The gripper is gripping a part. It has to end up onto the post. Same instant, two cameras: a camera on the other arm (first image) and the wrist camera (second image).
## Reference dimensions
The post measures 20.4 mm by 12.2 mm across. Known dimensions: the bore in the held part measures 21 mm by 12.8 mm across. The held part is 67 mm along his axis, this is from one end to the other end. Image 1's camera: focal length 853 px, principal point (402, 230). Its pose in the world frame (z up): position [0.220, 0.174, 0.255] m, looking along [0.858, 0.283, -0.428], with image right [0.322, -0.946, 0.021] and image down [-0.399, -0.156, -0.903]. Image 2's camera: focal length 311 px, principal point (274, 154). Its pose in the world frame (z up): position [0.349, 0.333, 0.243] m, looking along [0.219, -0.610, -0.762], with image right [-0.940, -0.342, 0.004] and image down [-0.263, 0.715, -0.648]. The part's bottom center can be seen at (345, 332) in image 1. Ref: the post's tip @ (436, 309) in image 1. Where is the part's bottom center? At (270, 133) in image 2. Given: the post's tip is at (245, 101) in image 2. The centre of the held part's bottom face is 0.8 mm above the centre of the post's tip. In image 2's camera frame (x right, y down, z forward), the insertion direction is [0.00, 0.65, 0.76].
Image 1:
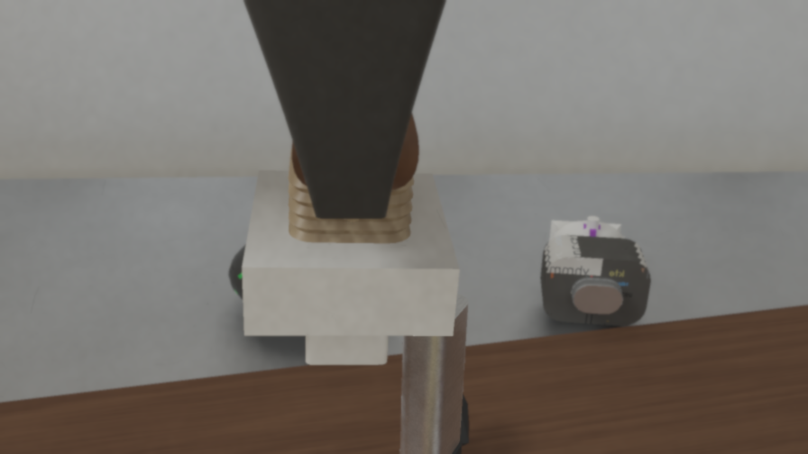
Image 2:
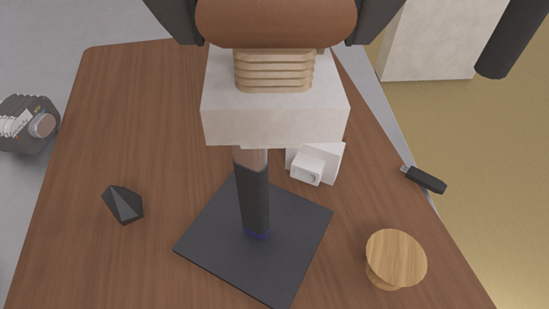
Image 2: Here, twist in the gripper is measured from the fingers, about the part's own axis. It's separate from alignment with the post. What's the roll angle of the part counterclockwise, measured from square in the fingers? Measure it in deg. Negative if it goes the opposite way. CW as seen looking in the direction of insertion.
4

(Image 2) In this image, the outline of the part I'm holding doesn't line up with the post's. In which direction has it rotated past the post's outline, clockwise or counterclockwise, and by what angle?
Counterclockwise, 32°.

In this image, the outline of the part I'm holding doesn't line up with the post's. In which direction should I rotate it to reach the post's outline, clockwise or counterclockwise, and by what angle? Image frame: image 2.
Clockwise, 32°.

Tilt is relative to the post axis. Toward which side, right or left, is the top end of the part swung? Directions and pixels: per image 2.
right

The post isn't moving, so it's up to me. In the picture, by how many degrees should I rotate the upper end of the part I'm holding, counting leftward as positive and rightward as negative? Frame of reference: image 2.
2°

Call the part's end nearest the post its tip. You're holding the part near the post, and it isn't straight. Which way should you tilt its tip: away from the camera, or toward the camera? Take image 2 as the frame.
away

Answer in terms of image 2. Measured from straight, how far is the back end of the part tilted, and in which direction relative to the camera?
2°, away from the camera

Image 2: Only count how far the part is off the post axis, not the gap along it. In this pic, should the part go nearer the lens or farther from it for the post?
Farther

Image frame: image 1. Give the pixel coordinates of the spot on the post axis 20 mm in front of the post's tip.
(439, 240)

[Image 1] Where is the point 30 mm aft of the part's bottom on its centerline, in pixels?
(348, 222)

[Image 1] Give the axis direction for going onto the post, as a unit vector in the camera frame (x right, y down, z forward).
[-0.02, 0.90, 0.43]

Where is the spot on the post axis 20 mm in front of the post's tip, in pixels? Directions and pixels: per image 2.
(242, 66)

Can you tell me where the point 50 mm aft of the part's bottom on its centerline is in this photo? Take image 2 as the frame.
(273, 23)

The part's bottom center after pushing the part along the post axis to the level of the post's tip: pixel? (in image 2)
(270, 135)

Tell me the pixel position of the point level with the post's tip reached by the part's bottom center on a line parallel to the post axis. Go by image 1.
(345, 335)

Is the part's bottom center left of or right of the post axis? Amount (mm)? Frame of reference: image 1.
Left, 22.8 mm

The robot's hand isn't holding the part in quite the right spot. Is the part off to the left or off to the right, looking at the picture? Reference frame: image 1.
It's off to the left.
